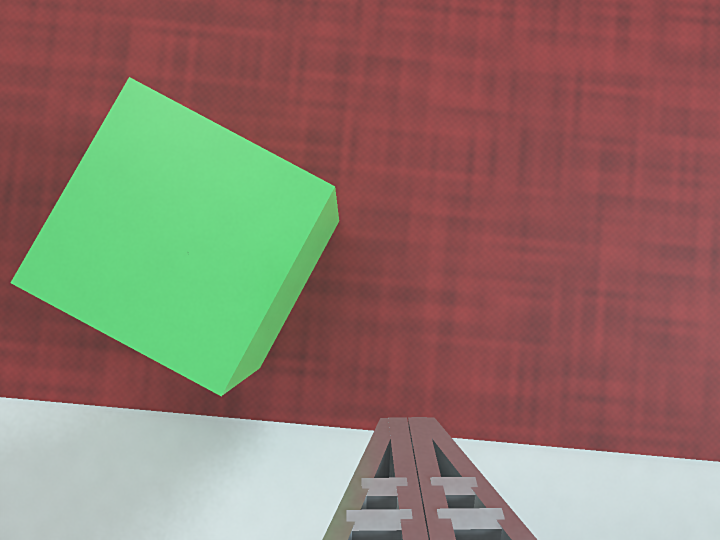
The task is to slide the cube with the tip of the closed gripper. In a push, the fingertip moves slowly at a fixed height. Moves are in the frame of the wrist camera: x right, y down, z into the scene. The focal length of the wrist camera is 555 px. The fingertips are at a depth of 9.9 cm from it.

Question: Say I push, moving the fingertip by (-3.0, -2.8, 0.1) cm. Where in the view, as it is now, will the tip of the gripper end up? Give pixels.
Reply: (239, 289)

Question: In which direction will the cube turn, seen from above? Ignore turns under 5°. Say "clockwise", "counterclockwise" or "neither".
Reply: neither

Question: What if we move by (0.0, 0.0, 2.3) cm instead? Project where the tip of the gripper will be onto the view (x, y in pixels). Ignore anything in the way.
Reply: (397, 414)

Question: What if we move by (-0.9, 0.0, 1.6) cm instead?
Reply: (356, 423)

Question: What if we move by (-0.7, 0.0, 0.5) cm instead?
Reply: (364, 439)

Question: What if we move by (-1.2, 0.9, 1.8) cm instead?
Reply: (343, 463)
